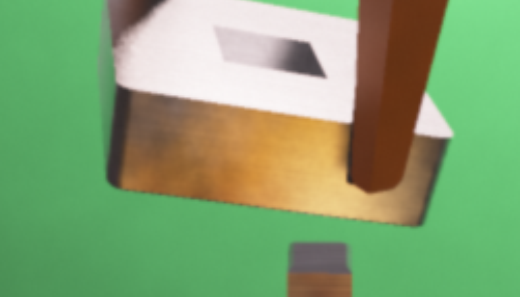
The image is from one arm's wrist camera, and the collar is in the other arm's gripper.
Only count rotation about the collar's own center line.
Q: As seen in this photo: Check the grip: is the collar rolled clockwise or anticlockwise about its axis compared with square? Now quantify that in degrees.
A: 24° clockwise
